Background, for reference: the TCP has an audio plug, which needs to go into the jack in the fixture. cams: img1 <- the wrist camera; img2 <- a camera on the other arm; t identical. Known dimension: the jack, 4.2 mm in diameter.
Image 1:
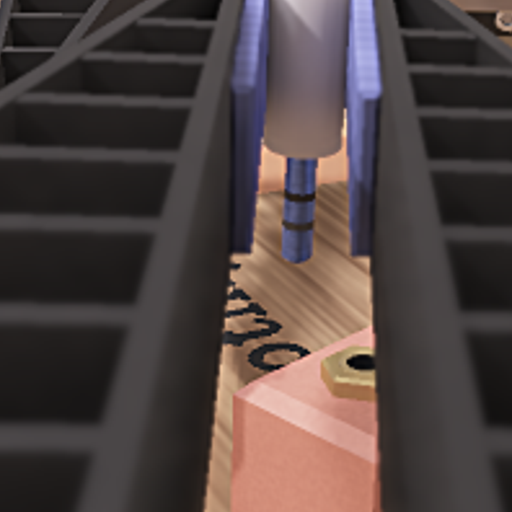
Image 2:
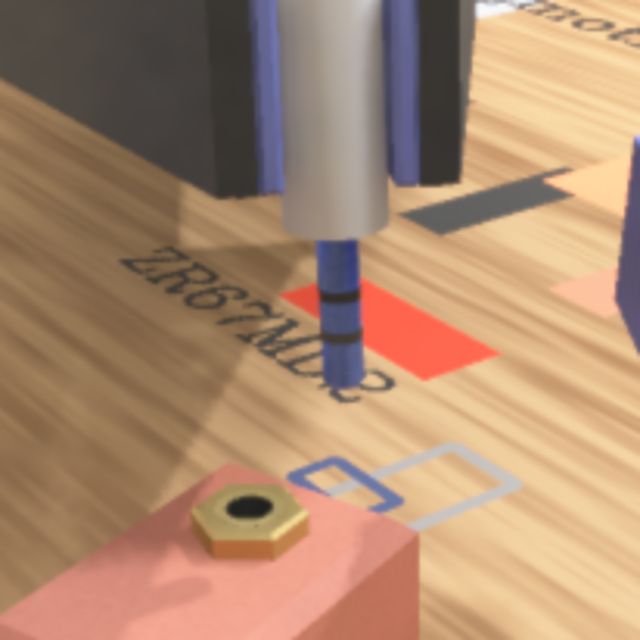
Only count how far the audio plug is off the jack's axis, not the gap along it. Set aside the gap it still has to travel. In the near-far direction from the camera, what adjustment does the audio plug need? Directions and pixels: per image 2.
Move it farther from the camera.

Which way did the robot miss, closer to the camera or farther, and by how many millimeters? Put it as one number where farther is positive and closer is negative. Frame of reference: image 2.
-0.9 mm

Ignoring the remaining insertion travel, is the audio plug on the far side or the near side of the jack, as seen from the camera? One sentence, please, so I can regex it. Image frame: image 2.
It is on the near side.

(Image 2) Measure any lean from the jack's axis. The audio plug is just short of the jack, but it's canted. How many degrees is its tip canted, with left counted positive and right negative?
-2°

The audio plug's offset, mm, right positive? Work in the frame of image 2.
8.3 mm

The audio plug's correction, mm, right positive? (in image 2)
-8.3 mm

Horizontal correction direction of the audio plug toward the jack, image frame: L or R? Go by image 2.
L

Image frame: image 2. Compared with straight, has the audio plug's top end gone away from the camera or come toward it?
Away

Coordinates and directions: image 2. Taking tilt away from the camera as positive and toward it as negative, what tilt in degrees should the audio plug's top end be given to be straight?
-3°

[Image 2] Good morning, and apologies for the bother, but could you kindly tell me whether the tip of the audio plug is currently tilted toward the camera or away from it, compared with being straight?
Toward
